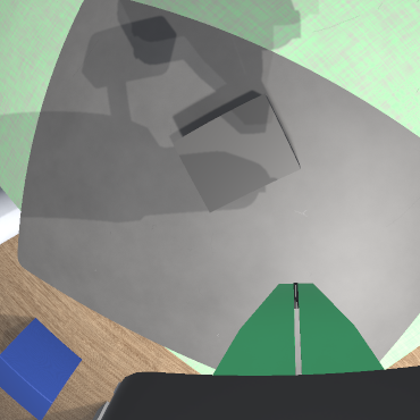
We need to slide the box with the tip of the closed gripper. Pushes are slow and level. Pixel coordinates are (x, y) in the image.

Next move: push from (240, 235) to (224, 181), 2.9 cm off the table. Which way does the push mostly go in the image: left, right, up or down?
up

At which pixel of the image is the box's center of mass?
(238, 152)

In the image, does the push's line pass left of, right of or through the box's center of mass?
Left of it

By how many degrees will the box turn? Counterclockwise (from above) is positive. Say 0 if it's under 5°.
-19
